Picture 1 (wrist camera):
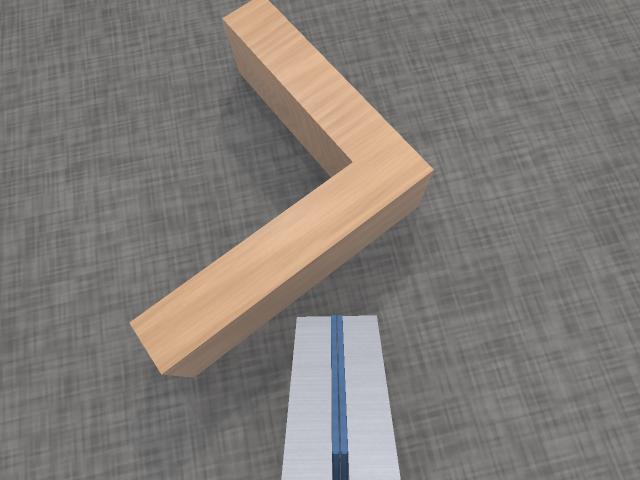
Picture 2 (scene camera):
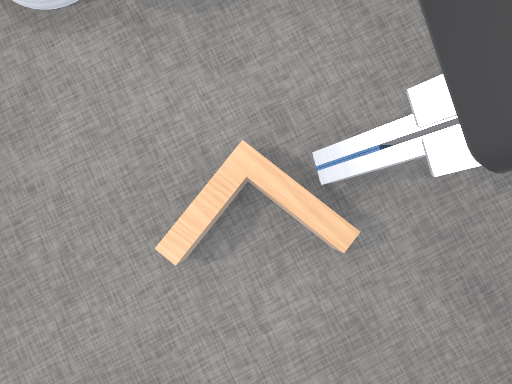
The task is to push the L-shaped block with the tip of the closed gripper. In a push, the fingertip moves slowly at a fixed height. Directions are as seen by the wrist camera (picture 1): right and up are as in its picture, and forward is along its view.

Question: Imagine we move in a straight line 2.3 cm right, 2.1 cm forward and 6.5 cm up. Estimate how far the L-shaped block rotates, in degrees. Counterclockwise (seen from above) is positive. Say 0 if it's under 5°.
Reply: 18

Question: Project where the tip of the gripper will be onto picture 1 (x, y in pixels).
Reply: [409, 117]

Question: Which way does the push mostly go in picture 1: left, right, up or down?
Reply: up

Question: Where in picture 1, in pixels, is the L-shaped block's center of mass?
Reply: [299, 183]
